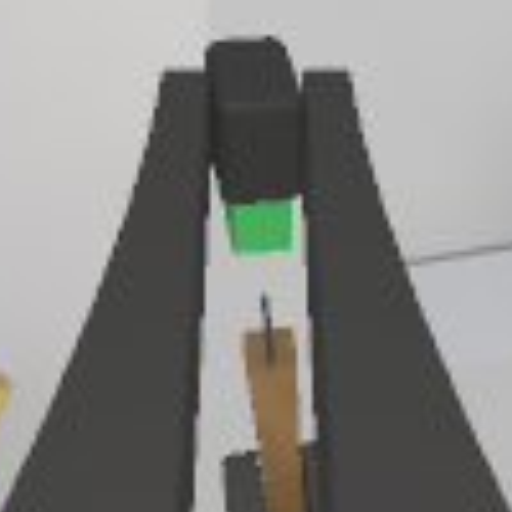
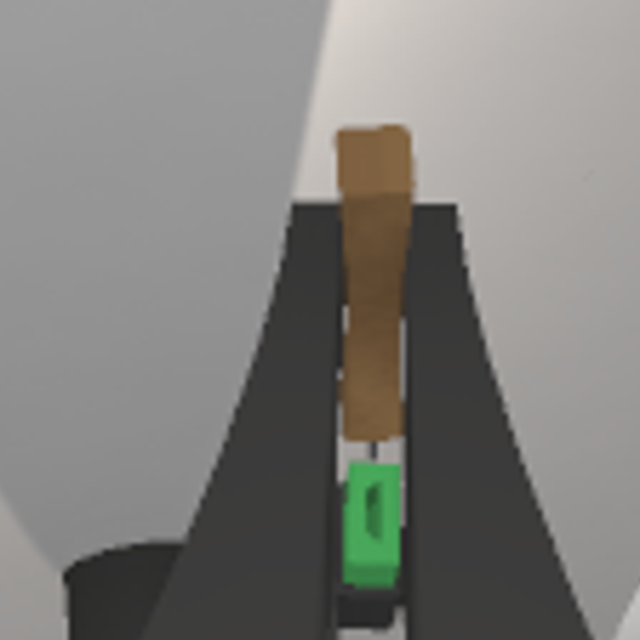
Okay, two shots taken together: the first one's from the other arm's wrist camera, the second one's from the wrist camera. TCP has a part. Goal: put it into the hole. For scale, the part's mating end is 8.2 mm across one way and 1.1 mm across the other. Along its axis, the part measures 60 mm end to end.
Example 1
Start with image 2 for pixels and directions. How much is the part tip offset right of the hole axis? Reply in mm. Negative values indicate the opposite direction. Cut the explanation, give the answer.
-2
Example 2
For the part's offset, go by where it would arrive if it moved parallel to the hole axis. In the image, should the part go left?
No
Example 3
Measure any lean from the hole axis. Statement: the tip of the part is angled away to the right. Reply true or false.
true
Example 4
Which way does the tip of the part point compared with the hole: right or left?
Right
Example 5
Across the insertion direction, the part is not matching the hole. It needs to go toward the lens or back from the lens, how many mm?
Toward the lens, 2 mm.
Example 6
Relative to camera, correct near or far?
Near
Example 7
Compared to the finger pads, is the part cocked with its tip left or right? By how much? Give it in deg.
0°
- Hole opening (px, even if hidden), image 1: (254, 219)
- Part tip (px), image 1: (265, 309)
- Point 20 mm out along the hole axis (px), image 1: (255, 330)
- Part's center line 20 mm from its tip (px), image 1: (275, 407)
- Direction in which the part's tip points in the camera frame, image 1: [-0.08, -0.86, -0.50]
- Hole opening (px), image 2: (373, 510)
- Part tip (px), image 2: (370, 438)
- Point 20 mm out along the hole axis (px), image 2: (385, 447)
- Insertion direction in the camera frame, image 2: [-0.06, 0.62, 0.78]
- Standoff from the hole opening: 18 mm
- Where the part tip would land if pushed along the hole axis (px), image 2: (361, 495)
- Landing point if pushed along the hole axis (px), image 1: (265, 209)
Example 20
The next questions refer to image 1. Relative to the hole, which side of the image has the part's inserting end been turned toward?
Left
